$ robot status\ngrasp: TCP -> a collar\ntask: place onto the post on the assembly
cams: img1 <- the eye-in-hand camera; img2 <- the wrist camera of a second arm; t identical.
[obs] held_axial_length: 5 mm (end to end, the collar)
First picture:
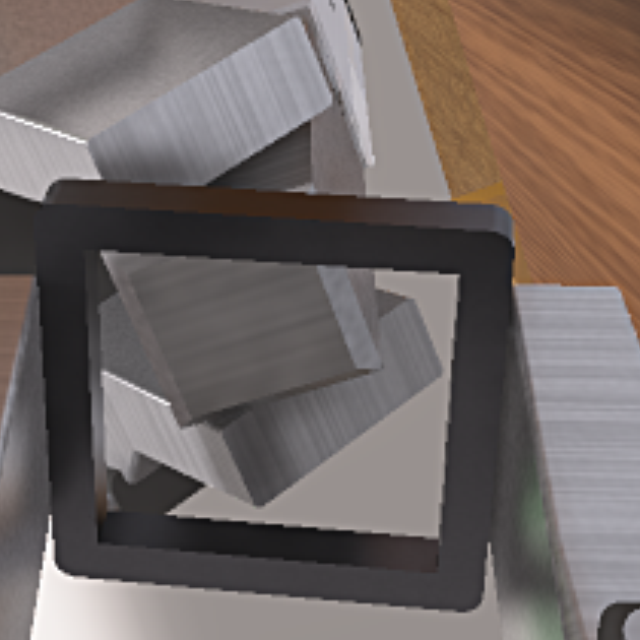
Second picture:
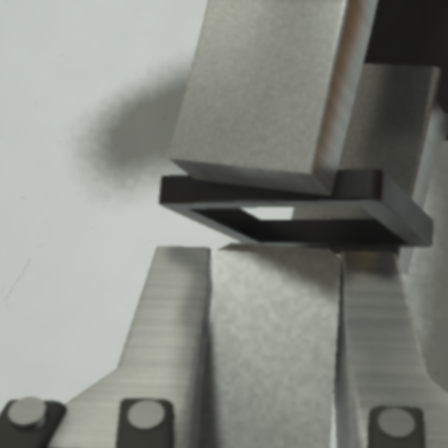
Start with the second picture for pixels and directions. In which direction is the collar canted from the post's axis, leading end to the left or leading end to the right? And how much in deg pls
0°
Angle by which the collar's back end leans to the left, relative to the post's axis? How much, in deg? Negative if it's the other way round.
0
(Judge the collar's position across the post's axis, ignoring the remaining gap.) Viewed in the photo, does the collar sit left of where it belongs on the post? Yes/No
No
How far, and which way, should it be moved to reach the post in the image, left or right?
3.4 mm left
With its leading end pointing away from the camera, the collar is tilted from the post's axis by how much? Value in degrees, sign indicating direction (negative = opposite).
6
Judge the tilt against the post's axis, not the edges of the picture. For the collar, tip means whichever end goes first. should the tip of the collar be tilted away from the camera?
no
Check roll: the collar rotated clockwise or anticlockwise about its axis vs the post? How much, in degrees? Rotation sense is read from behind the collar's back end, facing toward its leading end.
clockwise, 21°
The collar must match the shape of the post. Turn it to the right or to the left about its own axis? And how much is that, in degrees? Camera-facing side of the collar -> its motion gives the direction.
right, 21°
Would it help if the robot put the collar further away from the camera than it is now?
No
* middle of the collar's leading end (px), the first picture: (273, 385)
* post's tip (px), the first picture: (243, 322)
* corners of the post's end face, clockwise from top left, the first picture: (126, 273), (298, 219), (356, 369), (191, 418)
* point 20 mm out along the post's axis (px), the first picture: (236, 450)
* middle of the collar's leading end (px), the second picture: (303, 227)
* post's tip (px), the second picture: (281, 258)
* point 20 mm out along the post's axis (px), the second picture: (289, 150)
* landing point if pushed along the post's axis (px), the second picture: (300, 262)
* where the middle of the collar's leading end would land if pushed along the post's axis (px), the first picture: (273, 346)
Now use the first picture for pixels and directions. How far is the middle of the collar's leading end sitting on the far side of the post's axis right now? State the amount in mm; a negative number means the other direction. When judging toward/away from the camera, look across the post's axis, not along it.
2.4
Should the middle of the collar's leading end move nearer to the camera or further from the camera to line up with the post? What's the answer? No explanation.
nearer
